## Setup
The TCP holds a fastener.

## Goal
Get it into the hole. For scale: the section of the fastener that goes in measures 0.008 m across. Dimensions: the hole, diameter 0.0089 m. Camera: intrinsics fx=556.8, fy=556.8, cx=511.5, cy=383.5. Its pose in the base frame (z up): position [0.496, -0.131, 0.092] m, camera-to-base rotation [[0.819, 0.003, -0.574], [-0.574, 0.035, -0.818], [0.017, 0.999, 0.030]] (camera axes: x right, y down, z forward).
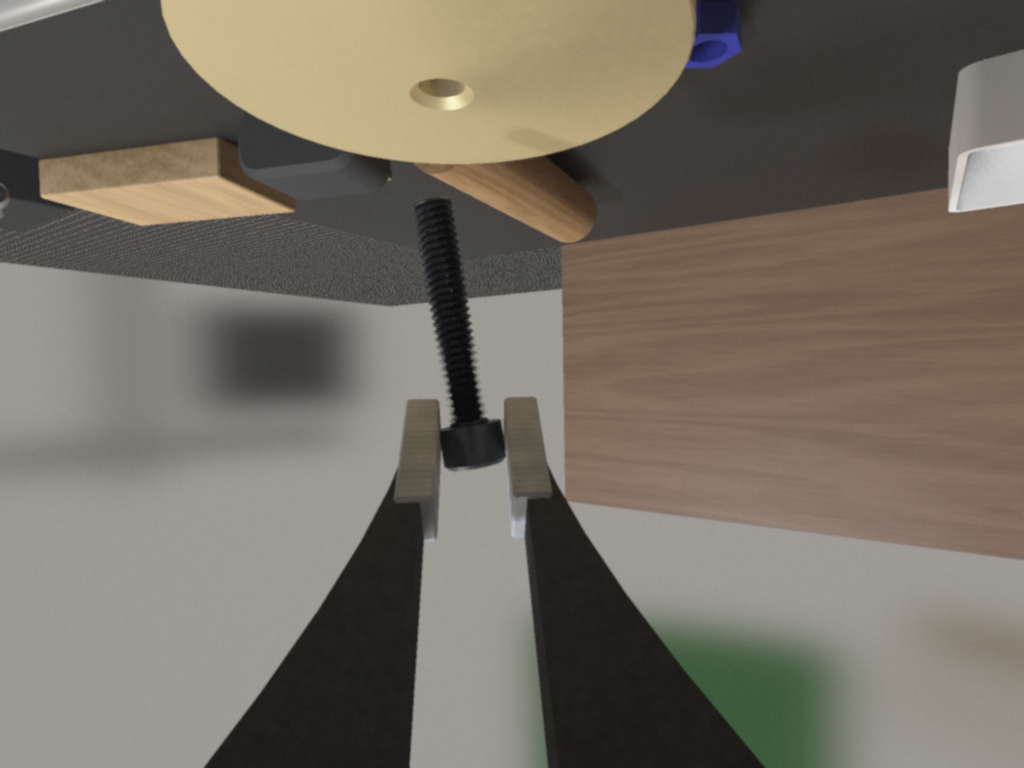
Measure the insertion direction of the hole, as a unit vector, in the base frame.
[0.00, 0.00, -1.00]
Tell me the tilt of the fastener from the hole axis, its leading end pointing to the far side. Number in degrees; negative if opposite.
2.4
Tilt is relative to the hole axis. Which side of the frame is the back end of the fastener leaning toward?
Right
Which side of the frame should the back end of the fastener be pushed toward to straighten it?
Left
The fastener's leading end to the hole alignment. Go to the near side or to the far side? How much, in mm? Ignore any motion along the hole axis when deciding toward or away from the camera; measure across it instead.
1.1 mm to the near side
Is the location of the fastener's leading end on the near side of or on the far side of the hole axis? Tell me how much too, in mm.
1.1 mm to the far side
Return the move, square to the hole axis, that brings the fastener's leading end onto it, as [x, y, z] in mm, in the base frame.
[2.5, -0.8, 0.0]
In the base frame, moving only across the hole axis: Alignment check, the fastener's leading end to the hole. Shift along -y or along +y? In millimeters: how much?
0.8 mm -y
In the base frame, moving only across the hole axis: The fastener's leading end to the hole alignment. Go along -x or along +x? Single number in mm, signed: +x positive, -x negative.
2.5
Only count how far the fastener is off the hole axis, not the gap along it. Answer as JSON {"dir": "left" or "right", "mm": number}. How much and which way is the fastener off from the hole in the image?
{"dir": "left", "mm": 2.4}
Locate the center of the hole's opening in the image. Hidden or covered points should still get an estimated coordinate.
(442, 95)
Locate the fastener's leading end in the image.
(431, 203)
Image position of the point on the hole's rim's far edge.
(442, 106)
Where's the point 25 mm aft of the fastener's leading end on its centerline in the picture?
(453, 330)
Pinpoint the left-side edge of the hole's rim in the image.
(418, 94)
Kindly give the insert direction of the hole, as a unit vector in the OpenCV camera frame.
[-0.02, -1.00, -0.03]
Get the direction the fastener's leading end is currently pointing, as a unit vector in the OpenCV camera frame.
[-0.17, -0.99, -0.01]
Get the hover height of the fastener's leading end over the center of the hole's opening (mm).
20.2
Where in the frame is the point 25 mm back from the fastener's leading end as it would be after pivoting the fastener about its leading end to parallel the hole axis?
(434, 332)
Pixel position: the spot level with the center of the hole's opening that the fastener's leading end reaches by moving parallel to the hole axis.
(429, 97)
